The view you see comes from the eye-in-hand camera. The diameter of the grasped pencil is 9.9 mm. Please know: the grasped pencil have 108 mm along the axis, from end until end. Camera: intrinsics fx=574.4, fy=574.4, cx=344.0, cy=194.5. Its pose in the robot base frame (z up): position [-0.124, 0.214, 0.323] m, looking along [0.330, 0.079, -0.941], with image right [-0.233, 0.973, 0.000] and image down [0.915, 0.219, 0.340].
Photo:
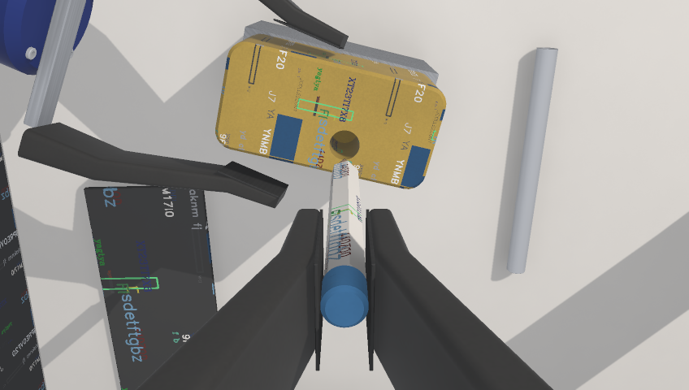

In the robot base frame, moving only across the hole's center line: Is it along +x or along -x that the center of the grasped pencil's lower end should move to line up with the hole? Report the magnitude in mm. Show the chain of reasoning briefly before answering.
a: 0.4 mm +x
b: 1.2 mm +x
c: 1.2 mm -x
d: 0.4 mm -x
Move right ≈ 0.0 mm, along [-0.23, 0.97, 0.00]
Move to the far side ≈ -1.2 mm, along [0.97, 0.23, 0.00]
x: 0.0 × -0.23 + -1.2 × 0.97 = -1.2 mm
So: c

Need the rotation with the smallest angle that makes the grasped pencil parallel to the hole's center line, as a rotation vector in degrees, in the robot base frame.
[0, 0, 0]

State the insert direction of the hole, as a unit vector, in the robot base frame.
[0.00, 0.00, -1.00]

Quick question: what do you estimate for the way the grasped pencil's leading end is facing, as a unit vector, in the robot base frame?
[0.00, 0.00, -1.00]

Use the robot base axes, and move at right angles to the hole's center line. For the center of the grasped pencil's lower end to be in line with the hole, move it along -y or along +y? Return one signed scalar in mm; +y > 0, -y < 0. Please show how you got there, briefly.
Move right ≈ 0.0 mm, along [-0.23, 0.97, 0.00]
Move to the far side ≈ -1.2 mm, along [0.97, 0.23, 0.00]
y: 0.0 × 0.97 + -1.2 × 0.23 = -0.3 mm
So: -0.3

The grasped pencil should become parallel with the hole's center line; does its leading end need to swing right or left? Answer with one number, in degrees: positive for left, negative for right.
0

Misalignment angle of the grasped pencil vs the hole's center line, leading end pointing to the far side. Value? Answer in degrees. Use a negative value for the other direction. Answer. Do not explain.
0

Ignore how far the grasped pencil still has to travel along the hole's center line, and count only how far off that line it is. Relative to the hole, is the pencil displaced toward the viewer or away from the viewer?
Away from the viewer

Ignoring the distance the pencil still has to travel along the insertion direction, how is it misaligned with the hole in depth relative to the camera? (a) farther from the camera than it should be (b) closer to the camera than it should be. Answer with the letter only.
a
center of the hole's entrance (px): [344, 145]
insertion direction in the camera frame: [0.00, -0.34, 0.94]

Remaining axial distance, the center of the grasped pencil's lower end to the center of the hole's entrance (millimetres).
Can't tell exactly from nearly end-on: roughly 11 to 36 mm. A look from the side would settle it.
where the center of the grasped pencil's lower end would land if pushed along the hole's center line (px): [344, 147]
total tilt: 0°
